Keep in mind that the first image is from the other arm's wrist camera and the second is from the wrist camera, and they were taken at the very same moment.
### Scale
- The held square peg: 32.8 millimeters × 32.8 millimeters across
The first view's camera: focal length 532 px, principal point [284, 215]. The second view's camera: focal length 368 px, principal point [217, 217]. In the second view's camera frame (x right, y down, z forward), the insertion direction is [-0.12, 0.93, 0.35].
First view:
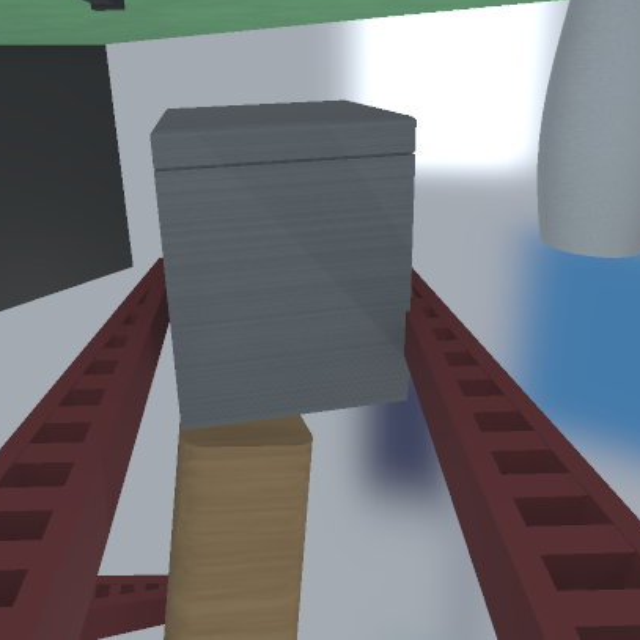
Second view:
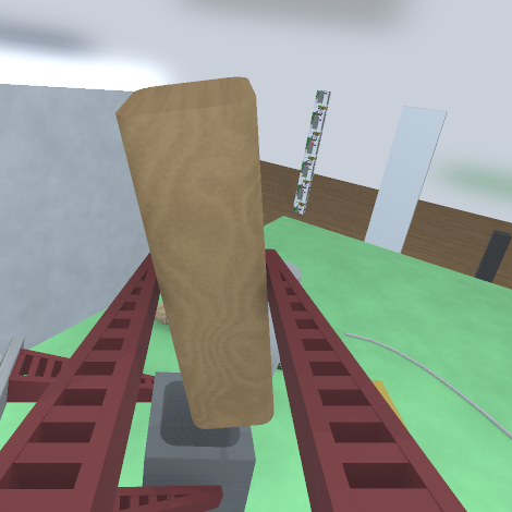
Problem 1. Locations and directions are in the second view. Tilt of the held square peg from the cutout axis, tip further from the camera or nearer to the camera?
Further
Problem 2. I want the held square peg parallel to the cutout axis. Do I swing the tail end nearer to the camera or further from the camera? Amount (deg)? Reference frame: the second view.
Further, 11 degrees
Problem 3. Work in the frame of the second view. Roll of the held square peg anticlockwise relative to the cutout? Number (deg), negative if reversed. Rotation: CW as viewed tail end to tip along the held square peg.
-3
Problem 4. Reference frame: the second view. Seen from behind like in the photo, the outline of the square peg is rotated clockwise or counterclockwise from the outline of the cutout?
clockwise
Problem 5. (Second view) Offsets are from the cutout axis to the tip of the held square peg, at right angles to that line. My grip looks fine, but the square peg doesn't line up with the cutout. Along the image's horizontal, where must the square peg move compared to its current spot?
To the left of it.
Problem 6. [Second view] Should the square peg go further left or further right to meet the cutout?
left
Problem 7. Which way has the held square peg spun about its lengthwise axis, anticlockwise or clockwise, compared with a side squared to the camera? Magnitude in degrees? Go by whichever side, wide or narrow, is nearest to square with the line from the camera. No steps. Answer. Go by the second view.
Clockwise, 5 degrees
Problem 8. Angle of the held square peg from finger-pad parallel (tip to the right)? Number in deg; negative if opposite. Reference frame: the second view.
7
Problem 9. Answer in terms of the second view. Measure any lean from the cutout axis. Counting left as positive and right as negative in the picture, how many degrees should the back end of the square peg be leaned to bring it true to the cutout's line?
-12°
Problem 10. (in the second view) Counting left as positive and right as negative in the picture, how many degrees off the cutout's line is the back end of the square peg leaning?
12°
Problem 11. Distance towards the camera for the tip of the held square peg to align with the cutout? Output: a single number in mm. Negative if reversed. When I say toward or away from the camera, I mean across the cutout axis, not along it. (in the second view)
-7.4
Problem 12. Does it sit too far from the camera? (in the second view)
No.
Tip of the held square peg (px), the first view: [243, 418]
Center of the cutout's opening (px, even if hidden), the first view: [280, 355]
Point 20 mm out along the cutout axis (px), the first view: [283, 425]
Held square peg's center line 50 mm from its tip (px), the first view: [229, 600]
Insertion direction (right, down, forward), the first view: [-0.04, -0.96, -0.28]
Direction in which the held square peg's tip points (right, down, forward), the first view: [0.08, -1.00, -0.02]
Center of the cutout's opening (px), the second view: [200, 410]
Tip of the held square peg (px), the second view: [231, 388]
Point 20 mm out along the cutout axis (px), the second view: [204, 377]
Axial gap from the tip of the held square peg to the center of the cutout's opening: 24.3 mm
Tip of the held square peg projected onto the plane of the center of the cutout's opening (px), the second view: [224, 429]
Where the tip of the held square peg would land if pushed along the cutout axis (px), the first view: [237, 338]
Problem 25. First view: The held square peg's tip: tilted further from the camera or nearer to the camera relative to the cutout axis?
Further
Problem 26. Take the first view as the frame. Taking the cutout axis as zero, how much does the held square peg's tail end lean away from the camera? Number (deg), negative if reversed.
-15
